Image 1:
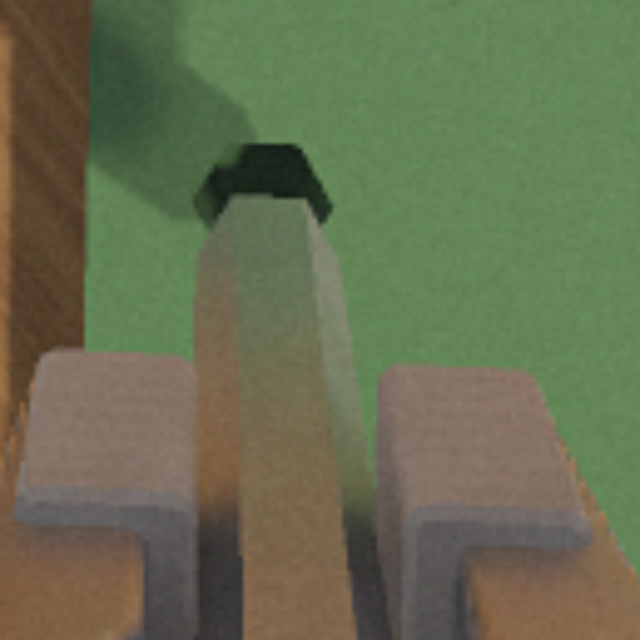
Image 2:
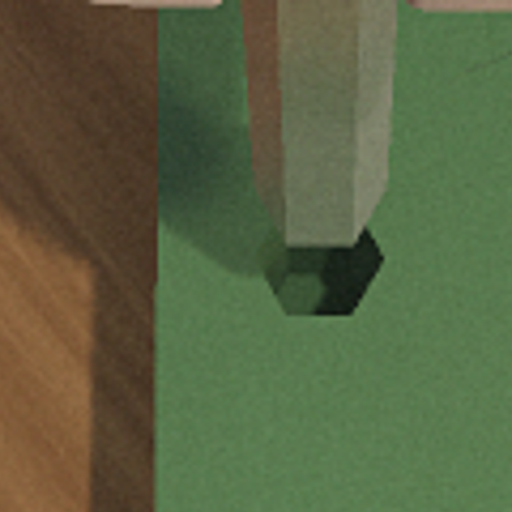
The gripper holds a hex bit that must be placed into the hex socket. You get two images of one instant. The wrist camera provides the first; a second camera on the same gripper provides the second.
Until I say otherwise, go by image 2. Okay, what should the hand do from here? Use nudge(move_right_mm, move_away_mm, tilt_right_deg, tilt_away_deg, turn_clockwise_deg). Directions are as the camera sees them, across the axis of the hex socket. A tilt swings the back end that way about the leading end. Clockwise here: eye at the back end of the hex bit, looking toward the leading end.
nudge(0.0, 0.0, 1, 0, 0)
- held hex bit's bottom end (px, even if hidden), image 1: [267, 254]
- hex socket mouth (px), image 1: [262, 204]
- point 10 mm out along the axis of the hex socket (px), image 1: [267, 256]
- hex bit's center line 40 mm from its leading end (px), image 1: [286, 557]
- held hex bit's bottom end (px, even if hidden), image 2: [320, 191]
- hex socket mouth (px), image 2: [319, 258]
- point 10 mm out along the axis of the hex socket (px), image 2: [320, 187]
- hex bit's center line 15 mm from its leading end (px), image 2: [319, 65]
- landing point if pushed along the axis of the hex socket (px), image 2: [319, 258]
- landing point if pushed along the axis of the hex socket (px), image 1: [262, 205]
